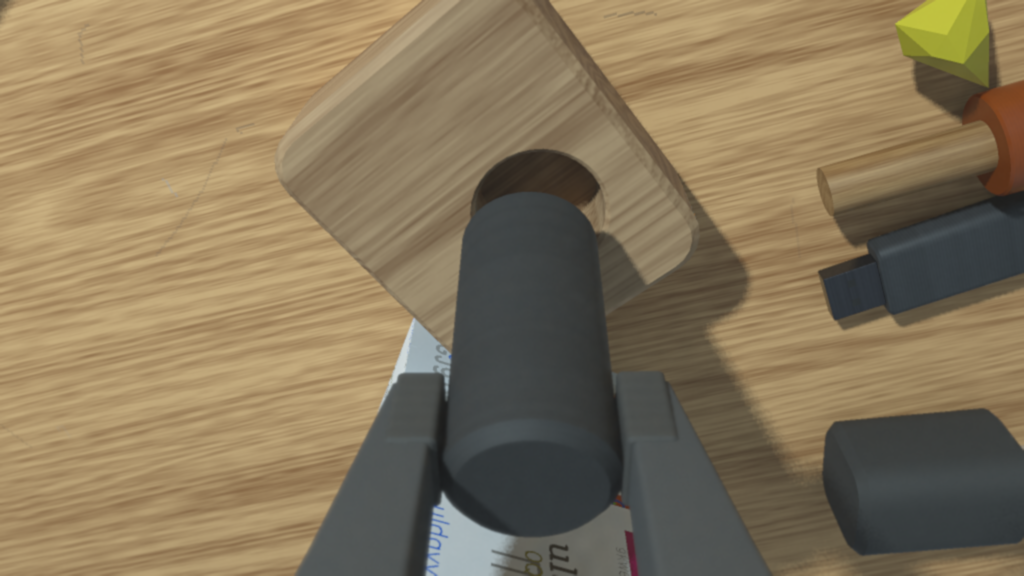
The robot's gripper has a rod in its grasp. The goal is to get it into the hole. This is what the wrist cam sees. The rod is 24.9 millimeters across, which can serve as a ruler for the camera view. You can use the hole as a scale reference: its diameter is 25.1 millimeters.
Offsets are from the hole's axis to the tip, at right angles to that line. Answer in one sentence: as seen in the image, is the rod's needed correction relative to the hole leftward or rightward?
Its needed correction is rightward.
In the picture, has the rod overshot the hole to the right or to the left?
It has overshot to the left.
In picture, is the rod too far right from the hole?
No
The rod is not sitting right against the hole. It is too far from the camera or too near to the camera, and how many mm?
Too far from the camera, by 2.3 mm.
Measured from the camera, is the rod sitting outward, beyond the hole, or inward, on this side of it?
Outward
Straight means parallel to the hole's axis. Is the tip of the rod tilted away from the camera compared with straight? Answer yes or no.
no
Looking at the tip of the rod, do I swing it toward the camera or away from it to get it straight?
Away
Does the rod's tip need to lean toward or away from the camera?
It needs to lean away from the camera.
